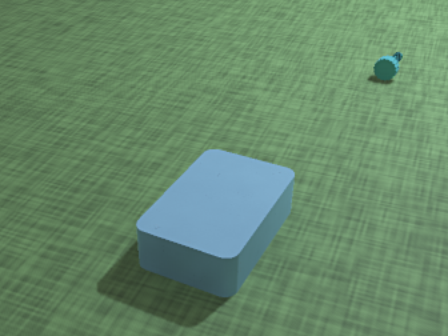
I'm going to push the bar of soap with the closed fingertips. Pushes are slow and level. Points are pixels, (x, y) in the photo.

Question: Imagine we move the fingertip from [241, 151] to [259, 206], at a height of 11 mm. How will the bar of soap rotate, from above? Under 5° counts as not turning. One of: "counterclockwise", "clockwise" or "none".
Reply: clockwise
